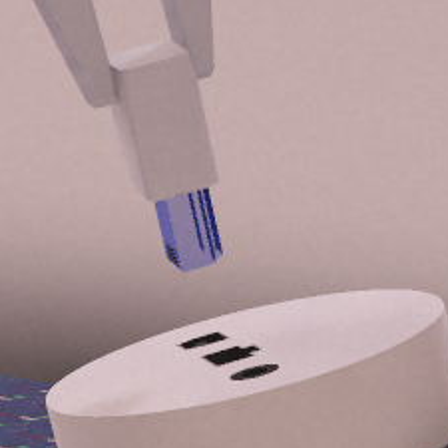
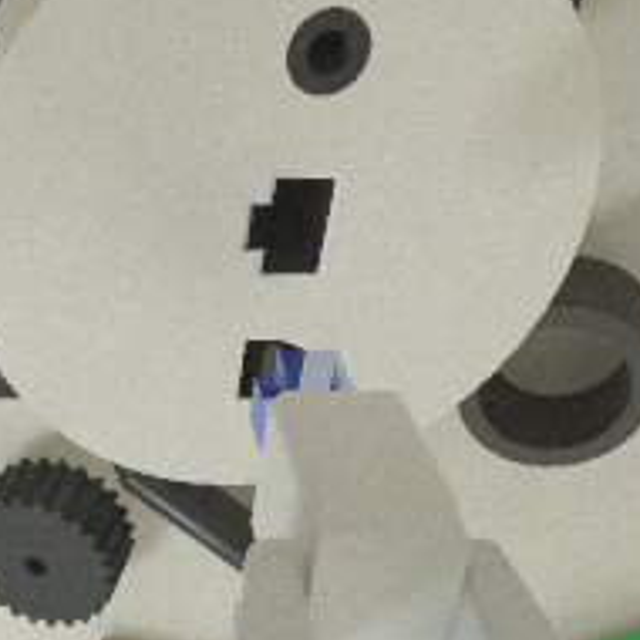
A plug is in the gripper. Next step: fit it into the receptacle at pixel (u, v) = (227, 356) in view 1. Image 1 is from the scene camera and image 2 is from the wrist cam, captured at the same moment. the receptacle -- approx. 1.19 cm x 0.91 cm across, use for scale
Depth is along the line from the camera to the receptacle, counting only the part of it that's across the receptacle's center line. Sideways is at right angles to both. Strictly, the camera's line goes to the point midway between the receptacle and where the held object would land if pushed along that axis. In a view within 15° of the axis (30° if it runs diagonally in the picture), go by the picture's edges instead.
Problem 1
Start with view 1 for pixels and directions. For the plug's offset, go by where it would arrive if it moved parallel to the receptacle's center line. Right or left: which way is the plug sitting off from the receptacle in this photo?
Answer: left

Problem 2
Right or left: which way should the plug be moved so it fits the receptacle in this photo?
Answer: right

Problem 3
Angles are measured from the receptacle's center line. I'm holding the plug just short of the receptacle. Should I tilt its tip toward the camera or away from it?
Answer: Toward the camera.

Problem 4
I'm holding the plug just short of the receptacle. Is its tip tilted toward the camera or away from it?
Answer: Away from the camera.

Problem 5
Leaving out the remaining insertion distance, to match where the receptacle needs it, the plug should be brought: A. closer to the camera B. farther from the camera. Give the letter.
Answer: A

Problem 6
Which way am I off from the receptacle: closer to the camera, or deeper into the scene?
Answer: Deeper into the scene.
